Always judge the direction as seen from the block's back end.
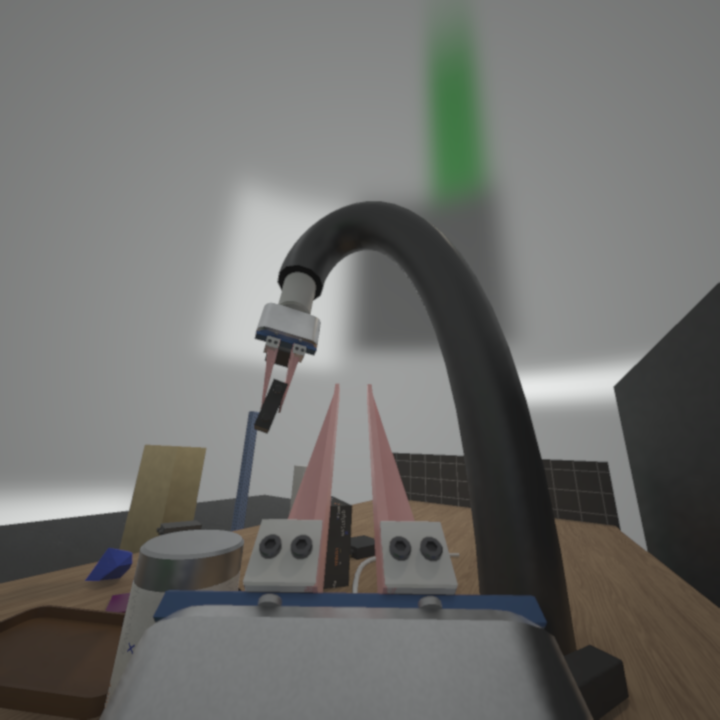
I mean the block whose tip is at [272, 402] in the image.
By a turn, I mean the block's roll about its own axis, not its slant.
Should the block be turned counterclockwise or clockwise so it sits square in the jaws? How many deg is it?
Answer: Clockwise, 8°
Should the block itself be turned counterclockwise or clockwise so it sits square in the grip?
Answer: Clockwise
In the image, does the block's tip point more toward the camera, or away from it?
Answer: Toward
